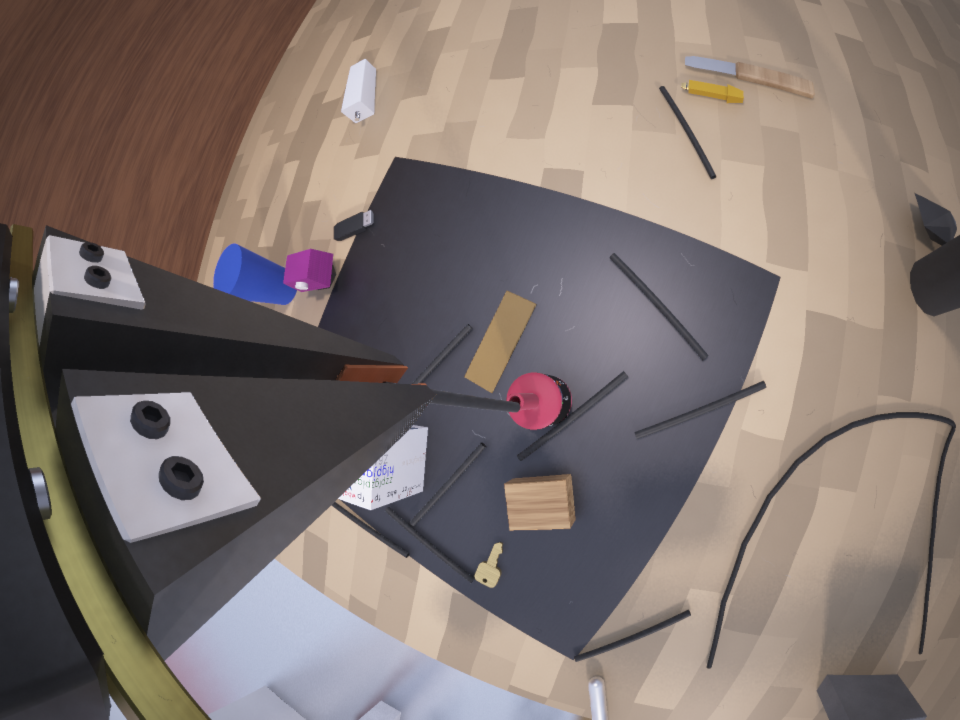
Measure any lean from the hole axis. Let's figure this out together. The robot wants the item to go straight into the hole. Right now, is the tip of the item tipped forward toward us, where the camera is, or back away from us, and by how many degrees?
Forward toward us, 8 degrees.
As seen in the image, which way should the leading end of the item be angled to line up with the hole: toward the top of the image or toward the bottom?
top
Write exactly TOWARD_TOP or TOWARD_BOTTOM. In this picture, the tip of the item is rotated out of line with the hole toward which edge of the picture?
TOWARD_BOTTOM
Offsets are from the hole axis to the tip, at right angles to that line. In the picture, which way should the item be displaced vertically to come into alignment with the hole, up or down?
Up
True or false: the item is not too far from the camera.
True
